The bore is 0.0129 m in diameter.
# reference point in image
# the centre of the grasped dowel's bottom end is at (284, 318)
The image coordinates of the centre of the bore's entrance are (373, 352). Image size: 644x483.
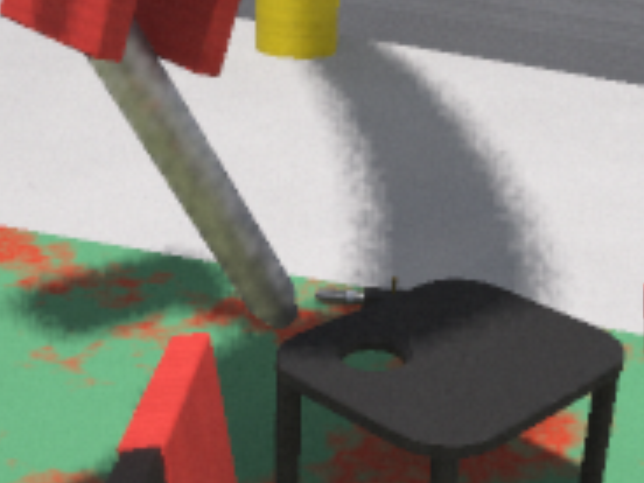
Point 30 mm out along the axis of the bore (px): (381, 206)
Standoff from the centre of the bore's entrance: 2.3 mm
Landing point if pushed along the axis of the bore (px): (284, 329)
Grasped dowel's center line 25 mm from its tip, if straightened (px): (286, 200)

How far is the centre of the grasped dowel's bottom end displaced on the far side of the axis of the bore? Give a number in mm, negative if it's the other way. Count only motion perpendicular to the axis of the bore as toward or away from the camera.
8.7

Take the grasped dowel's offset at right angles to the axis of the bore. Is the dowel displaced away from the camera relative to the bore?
Yes

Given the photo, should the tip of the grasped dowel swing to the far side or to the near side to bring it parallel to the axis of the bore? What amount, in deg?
Near side, 15°

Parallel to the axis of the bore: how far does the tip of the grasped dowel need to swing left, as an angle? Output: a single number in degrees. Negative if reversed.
26
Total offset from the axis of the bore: 19.7 mm
